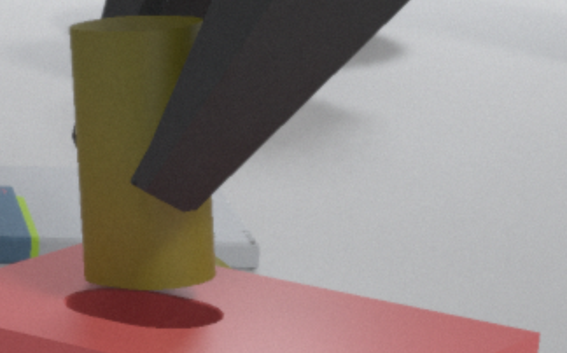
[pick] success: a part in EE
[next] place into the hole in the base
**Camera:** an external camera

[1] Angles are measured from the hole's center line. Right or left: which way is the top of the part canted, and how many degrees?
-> Left, 7 degrees
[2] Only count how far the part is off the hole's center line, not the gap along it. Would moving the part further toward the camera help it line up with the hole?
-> Yes
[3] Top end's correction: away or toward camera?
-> toward
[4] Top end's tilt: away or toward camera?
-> away
